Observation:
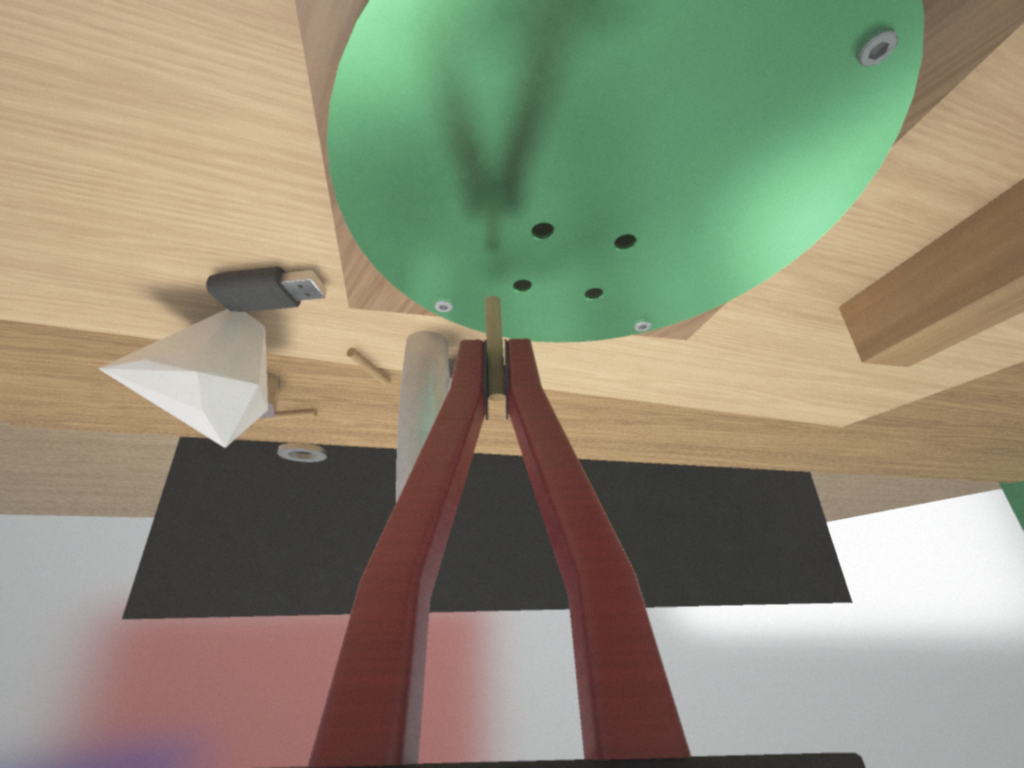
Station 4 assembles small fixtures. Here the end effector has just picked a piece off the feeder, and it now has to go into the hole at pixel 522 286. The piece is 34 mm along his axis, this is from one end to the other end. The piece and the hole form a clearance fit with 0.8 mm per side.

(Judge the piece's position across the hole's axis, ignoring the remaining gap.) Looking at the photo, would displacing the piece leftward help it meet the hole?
No
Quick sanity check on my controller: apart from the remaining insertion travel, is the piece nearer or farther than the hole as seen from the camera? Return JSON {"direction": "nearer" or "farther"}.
{"direction": "nearer"}
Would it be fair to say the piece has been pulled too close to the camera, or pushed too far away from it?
pulled
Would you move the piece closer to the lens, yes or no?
No
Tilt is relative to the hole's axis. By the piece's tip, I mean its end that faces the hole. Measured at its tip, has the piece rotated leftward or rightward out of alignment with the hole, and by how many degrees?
Leftward, 1.9°
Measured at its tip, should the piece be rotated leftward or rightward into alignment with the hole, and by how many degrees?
Rightward, 1.9°
